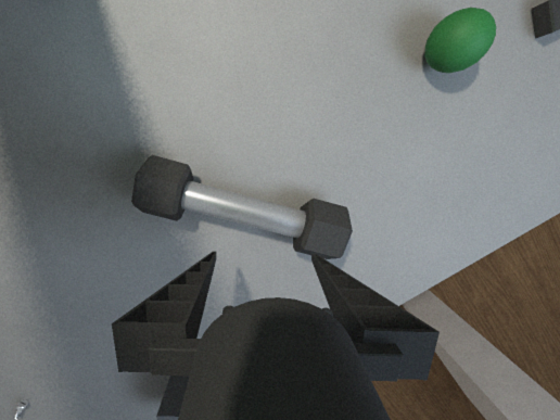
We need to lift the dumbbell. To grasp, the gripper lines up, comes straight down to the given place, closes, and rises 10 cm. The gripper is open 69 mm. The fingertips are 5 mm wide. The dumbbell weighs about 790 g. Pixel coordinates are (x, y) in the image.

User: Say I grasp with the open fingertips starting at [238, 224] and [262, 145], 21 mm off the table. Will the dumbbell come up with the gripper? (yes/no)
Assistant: yes
